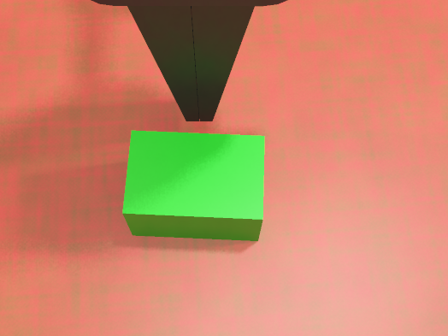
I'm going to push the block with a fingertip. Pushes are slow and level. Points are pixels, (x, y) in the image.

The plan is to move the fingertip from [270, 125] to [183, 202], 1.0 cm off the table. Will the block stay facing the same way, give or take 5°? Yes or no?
No
